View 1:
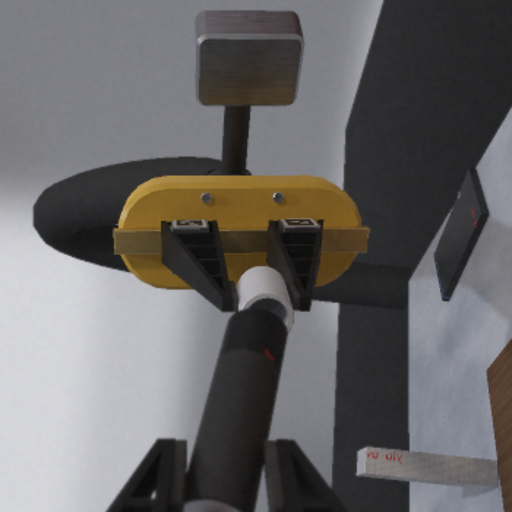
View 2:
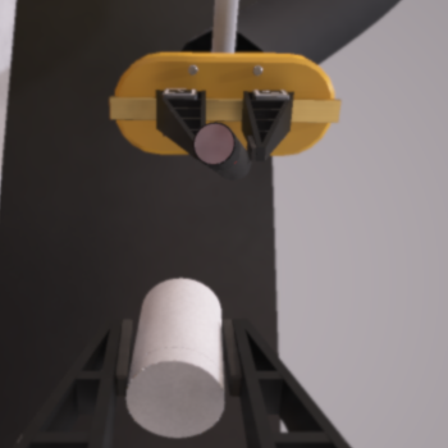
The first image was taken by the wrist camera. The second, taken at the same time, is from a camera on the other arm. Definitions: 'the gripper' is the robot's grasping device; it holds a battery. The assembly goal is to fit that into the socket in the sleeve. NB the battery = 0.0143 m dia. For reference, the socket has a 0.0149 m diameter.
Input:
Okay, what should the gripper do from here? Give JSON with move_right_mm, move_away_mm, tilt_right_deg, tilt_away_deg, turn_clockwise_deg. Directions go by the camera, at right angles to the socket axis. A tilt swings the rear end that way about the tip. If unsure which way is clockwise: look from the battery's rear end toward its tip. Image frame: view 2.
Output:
{"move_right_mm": -8.1, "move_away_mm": 22.3, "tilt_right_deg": -11, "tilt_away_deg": -24, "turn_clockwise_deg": 0}

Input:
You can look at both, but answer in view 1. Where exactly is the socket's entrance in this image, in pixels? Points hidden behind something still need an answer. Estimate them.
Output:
[266, 318]

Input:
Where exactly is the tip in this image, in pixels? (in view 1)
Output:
[257, 330]

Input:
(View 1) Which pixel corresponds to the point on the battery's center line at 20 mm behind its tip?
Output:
[242, 395]

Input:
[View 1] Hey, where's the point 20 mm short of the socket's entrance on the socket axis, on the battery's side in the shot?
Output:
[270, 340]

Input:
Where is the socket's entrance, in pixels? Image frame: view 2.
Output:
[181, 312]

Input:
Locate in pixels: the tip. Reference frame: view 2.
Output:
[213, 143]

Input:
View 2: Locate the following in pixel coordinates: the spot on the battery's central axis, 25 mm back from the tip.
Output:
[225, 154]

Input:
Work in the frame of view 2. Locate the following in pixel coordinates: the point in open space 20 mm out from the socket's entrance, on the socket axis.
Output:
[184, 273]

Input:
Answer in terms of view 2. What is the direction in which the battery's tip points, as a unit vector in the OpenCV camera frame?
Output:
[-0.25, 0.08, -0.97]

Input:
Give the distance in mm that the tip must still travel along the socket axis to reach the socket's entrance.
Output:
68.8 mm

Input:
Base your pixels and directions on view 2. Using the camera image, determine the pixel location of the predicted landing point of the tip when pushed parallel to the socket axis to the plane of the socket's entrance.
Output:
[218, 227]

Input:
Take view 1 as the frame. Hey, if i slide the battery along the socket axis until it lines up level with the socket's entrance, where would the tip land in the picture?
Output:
[245, 253]

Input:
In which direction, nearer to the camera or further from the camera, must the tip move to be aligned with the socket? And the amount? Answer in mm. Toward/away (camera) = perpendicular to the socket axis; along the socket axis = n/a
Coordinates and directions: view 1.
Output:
Further, 23.5 mm

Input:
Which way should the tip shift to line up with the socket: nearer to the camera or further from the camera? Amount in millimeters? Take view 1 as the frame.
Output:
Further, 23.5 mm
